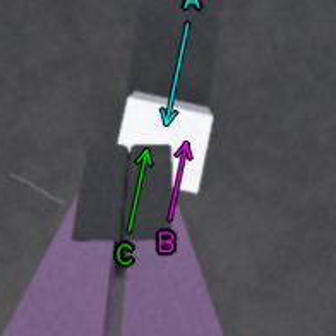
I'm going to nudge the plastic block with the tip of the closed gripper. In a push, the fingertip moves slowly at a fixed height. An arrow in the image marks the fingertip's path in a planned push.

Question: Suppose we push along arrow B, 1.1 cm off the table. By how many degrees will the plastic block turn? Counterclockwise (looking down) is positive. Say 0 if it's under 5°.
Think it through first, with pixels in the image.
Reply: The push goes from (169, 219) to (186, 143).
In the image, it goes mostly up.
The center of mass is at (163, 137).
The push's line passes right of the center of mass.
Pushing up, right of the center of mass, turns it counterclockwise.
Answer: 26
